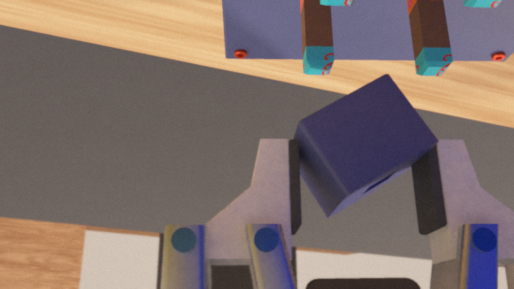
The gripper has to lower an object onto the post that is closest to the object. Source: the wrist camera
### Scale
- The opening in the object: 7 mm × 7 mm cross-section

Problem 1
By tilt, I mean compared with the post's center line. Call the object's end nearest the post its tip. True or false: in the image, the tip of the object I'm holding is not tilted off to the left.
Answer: False

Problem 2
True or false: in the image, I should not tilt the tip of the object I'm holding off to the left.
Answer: True

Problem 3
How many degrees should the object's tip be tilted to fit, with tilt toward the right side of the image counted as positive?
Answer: 30°

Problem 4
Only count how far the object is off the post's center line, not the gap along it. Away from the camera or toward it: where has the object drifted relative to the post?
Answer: Toward it

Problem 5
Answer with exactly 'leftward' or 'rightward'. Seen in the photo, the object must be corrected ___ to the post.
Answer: leftward

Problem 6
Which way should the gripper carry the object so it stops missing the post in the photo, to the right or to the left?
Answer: It should carry it to the left.

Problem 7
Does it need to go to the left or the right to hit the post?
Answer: left

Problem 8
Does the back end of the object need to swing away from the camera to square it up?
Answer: No

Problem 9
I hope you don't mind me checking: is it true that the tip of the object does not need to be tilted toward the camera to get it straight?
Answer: Yes
